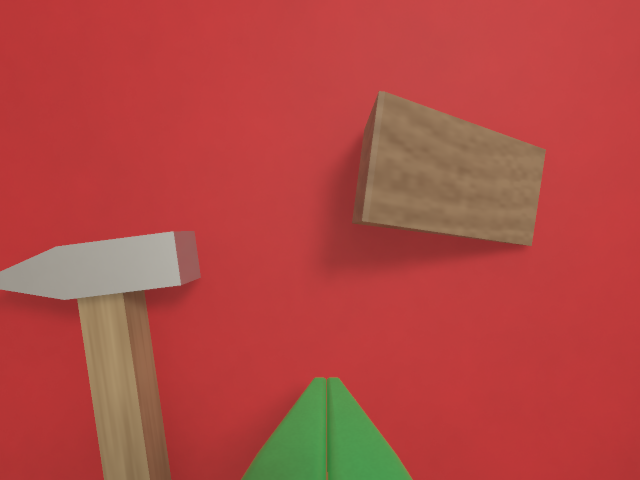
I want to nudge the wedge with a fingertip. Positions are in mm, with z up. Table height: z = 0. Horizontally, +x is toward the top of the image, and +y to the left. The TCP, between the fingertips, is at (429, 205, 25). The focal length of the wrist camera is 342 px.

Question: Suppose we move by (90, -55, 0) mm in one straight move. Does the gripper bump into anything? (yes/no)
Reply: yes
